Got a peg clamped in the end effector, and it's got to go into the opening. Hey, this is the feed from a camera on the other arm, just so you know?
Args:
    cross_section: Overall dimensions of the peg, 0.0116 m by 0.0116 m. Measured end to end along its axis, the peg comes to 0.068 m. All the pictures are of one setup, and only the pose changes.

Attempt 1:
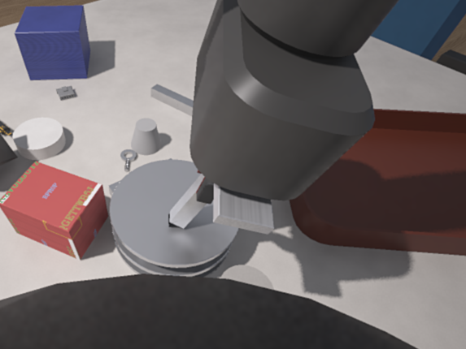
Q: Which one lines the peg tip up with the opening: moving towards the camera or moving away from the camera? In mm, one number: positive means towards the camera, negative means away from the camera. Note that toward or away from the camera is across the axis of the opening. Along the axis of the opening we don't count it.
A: -1.7
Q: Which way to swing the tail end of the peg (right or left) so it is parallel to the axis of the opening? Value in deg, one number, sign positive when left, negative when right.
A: 27
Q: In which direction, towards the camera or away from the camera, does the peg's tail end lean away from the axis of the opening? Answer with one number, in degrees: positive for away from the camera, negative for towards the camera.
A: 13

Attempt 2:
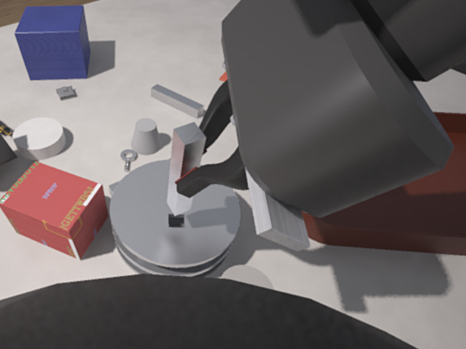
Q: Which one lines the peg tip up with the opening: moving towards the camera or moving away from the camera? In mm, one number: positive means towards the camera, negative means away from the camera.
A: -2.7
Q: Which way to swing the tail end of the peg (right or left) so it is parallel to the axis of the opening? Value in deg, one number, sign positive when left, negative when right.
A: 1
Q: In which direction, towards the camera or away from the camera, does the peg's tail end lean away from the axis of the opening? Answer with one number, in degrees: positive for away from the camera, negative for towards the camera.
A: -6

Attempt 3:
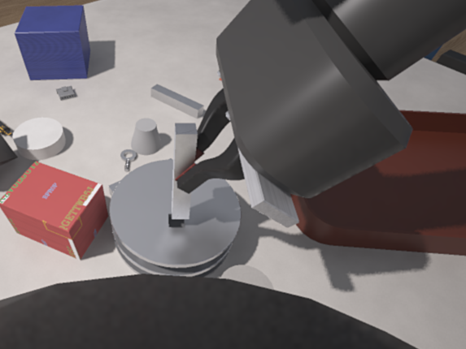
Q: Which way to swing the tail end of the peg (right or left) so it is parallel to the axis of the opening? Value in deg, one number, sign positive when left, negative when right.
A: -3
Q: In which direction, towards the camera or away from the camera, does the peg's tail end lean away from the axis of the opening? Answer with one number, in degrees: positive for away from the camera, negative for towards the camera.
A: 7

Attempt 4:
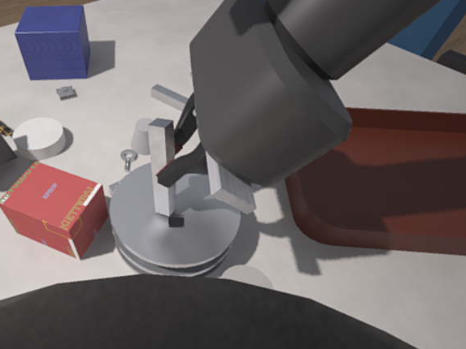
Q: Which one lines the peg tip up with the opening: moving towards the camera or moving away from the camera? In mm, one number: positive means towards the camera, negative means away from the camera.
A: 7.4
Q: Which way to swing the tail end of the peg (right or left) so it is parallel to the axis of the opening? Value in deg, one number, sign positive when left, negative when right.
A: -6
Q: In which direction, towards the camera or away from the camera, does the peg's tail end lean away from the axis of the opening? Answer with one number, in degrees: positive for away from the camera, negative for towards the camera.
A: 14

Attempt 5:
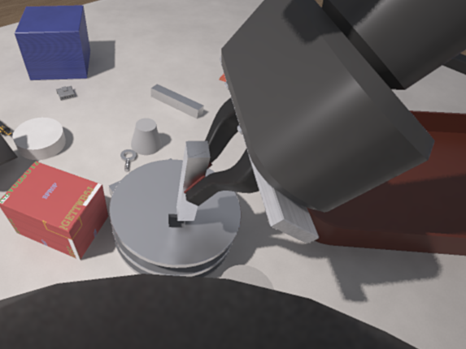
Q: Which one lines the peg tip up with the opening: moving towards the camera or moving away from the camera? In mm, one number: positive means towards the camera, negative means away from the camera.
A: 1.9
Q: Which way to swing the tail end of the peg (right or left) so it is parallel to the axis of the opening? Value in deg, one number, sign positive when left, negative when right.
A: 1
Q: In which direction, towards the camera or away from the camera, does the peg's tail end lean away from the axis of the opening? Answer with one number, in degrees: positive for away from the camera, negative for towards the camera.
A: -6

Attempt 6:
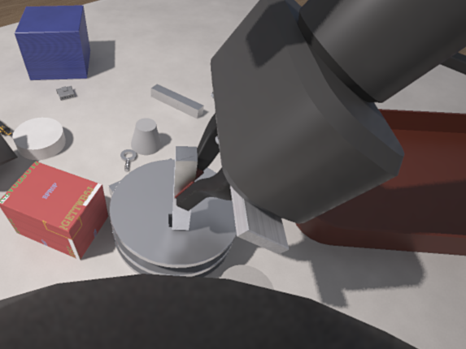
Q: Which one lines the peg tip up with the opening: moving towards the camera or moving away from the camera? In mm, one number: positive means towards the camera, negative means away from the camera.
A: -2.9
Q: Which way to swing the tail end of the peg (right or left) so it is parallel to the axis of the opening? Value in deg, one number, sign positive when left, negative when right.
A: -2
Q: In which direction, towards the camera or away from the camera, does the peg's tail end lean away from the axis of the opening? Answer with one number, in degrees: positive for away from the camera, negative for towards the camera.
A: 0

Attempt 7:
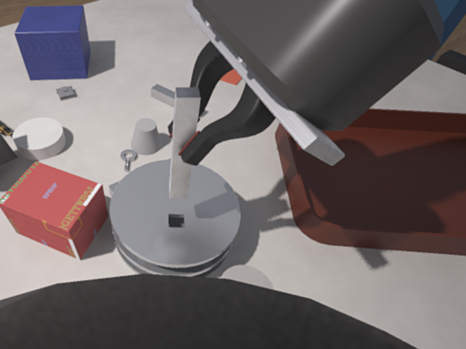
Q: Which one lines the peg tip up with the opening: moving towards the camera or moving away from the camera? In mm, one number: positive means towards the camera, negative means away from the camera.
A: 1.7
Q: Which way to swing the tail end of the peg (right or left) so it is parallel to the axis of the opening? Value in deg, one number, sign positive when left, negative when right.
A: -1
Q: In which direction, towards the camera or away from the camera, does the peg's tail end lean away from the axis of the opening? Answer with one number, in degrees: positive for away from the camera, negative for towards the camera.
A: 8

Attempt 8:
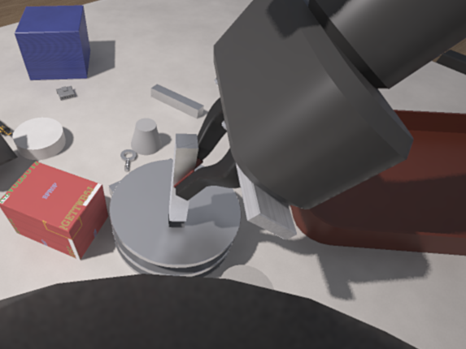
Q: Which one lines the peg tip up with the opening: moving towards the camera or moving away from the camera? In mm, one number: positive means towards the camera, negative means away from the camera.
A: 0.0
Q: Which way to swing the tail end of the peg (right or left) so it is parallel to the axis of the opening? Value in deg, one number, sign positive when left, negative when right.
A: 0
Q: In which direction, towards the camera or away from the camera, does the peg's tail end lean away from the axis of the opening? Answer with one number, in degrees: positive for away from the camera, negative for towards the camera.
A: 0
